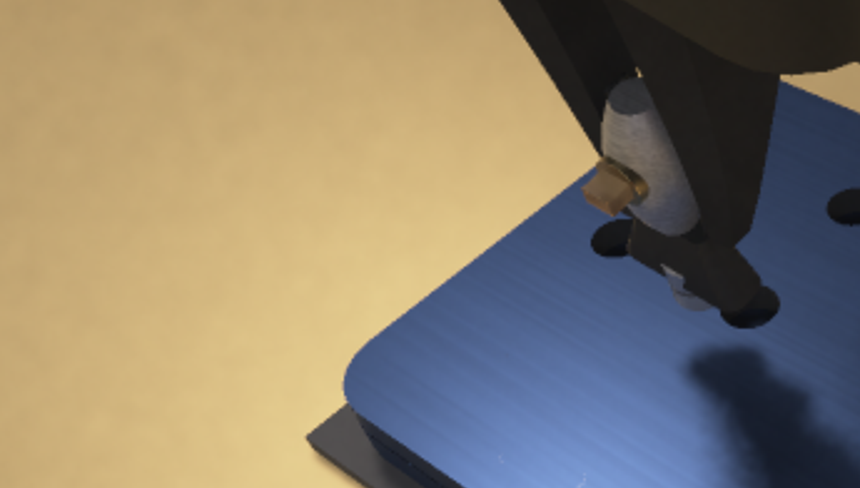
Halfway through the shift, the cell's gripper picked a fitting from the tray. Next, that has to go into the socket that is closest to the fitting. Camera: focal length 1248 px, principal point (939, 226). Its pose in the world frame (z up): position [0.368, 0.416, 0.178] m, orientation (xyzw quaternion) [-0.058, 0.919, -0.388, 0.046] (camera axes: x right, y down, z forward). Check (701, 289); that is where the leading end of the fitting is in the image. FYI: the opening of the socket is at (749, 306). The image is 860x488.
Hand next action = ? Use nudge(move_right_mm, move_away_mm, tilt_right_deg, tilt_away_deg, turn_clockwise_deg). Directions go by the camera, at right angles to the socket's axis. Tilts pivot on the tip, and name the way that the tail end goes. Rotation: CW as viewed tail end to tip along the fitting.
nudge(7.2, 5.2, 3, 9, 0)

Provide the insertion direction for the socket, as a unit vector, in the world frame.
[0.00, 0.00, -1.00]

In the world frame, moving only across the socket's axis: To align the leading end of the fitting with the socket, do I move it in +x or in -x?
-x

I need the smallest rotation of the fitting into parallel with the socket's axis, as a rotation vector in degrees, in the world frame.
[9, 1, 0]

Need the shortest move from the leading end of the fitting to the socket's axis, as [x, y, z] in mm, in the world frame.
[-4.3, -7.7, 0.0]

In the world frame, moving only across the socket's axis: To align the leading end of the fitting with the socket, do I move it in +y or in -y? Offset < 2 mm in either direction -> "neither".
-y

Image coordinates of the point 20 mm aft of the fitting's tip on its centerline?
(675, 215)

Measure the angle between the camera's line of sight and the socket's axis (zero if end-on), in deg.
43.6

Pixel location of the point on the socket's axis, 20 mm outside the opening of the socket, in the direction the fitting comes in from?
(732, 224)

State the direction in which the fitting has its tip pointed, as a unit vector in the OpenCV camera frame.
[0.04, 0.60, 0.80]

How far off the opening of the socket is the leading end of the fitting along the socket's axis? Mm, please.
12 mm

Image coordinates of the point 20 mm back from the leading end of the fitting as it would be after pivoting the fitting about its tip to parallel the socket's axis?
(679, 200)

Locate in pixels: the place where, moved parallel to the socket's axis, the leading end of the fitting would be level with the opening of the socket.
(714, 337)

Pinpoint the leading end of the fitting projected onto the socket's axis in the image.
(739, 257)

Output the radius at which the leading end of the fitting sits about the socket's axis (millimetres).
9
